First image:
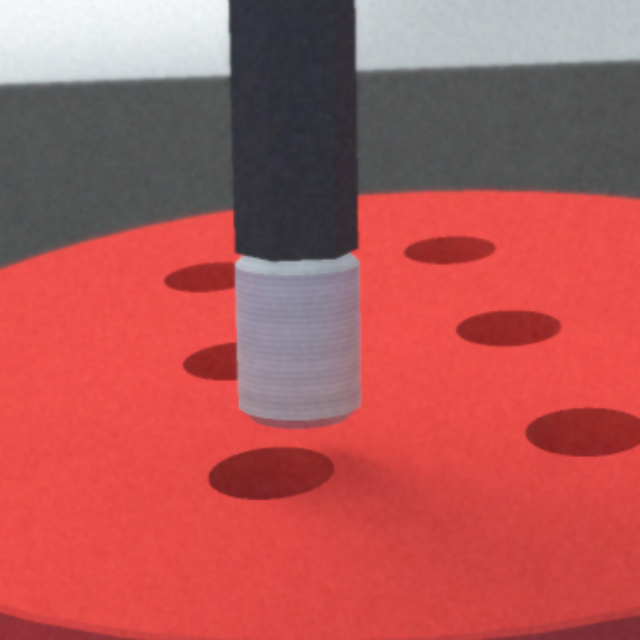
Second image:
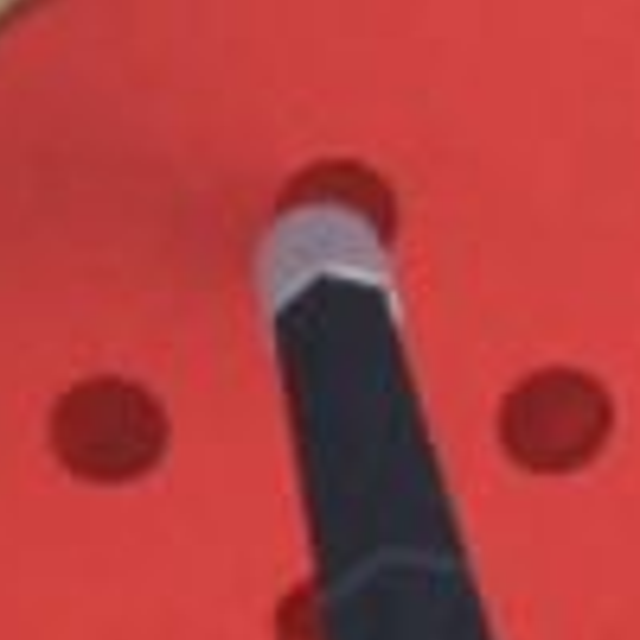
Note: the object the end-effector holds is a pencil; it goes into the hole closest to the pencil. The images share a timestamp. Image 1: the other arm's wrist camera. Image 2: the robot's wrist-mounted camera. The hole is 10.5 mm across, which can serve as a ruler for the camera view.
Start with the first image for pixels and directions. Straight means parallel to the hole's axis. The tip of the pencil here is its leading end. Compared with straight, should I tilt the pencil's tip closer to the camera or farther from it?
Farther from the camera.
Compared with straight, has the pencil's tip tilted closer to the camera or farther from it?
Closer to the camera.
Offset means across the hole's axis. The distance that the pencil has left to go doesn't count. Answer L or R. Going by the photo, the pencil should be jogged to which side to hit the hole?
L
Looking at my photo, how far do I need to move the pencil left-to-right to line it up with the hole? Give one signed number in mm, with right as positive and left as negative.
-2.8 mm
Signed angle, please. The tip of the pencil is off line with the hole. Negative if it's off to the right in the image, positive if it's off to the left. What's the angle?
4°
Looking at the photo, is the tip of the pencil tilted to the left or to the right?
To the left.
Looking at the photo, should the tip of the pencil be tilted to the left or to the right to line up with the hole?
To the right.
